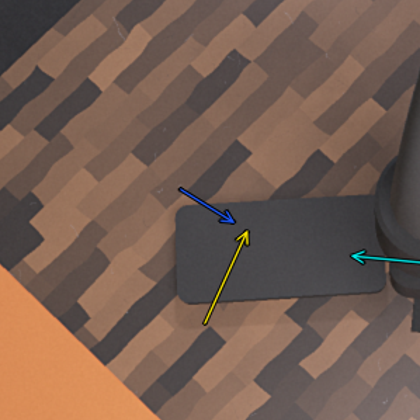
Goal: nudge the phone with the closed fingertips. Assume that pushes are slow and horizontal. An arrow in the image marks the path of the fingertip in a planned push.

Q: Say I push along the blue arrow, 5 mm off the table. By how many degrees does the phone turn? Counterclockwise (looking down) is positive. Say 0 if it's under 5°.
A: 12
